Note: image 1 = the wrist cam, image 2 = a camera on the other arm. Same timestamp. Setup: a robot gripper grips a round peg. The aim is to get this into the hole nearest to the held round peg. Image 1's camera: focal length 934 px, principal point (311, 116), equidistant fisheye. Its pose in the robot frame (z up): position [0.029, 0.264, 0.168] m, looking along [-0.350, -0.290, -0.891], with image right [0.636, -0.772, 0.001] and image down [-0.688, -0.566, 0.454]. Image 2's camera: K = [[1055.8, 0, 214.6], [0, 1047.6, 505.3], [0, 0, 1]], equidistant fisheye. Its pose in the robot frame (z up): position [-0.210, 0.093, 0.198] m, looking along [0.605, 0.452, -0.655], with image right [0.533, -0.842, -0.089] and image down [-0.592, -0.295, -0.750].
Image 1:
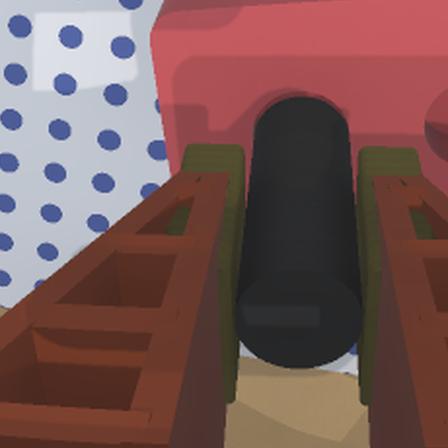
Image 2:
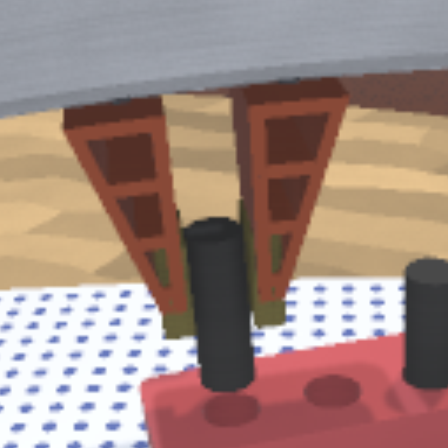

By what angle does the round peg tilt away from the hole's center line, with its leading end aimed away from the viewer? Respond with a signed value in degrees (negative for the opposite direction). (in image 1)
0.3
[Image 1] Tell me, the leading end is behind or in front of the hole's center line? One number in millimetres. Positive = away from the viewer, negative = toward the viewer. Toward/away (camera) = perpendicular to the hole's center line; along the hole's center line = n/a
-3.5
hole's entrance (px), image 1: (300, 135)
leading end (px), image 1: (301, 139)
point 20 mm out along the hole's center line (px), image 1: (299, 202)
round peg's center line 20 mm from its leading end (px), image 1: (300, 211)
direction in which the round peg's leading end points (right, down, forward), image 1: [0.00, -0.45, 0.89]
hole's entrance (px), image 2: (231, 409)
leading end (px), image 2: (227, 377)
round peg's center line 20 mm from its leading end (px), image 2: (221, 311)
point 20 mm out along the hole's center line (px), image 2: (225, 345)
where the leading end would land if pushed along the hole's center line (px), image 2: (230, 402)
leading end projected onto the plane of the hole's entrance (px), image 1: (302, 115)
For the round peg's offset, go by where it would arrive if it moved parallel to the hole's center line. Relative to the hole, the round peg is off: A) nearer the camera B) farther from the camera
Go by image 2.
B
